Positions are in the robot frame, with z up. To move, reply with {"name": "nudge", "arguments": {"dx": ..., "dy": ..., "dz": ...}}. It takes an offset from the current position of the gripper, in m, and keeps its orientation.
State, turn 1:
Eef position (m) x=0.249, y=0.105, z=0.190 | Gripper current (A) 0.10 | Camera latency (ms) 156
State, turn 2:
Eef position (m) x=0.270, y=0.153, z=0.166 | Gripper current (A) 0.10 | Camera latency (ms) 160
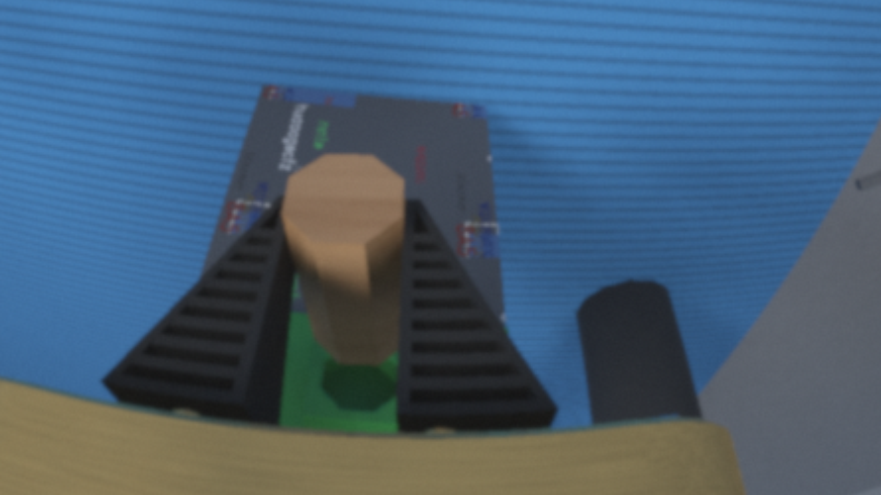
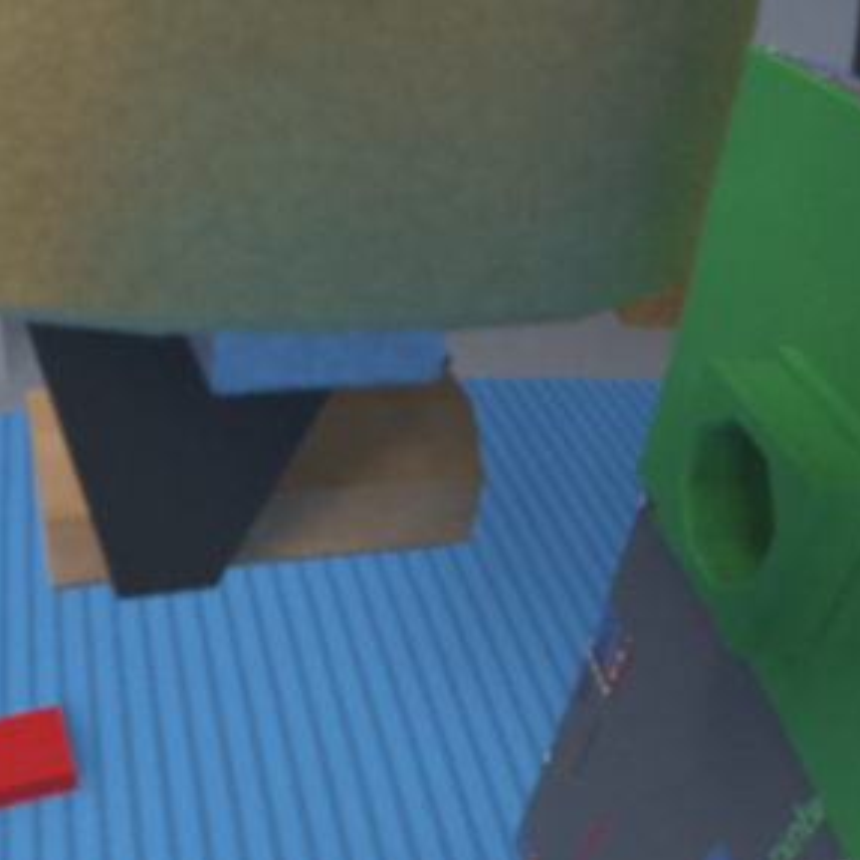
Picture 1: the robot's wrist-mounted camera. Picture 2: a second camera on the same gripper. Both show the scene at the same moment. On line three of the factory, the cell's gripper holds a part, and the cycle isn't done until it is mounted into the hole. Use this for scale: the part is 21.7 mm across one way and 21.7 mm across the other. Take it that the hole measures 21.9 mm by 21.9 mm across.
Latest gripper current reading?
0.10 A
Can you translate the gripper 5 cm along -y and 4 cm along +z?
{"name": "nudge", "arguments": {"dx": 0.000, "dy": -0.050, "dz": 0.040}}
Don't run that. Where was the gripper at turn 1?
x=0.249, y=0.105, z=0.190
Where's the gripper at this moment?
x=0.270, y=0.153, z=0.166
